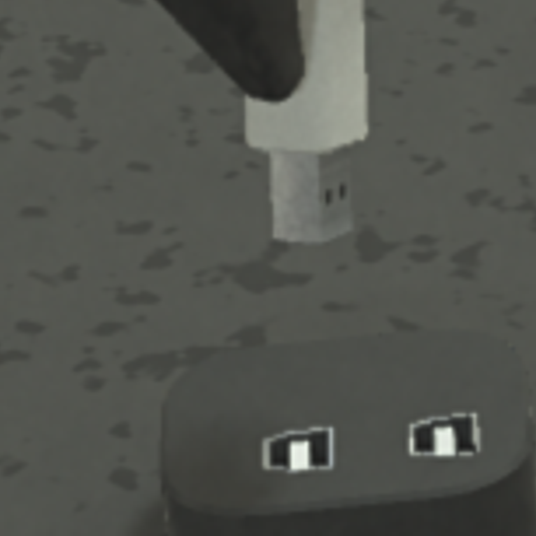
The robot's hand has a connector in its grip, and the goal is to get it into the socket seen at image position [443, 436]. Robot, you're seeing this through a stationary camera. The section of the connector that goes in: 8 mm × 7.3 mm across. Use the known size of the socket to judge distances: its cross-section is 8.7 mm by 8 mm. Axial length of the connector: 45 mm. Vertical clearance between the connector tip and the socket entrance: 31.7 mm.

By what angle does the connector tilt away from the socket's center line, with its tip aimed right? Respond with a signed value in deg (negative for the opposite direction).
-4
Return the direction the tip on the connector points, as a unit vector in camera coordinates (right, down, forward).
[0.02, 0.98, 0.18]
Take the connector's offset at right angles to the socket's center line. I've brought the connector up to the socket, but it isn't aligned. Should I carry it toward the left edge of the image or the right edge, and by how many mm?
The right edge, 13.7 mm
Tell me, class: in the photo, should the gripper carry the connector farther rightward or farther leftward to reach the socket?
It should carry it farther rightward.
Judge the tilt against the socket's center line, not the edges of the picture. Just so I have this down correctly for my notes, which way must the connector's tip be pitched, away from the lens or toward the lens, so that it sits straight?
Away
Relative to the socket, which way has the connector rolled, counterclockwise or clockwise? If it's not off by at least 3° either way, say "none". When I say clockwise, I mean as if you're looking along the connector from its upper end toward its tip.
Clockwise
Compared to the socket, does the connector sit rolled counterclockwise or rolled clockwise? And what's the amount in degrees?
Clockwise, 28°
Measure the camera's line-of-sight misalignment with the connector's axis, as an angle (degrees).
78°
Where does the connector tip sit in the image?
(310, 237)
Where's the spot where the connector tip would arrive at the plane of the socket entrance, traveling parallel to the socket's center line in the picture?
(336, 452)
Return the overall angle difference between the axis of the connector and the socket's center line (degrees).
18°
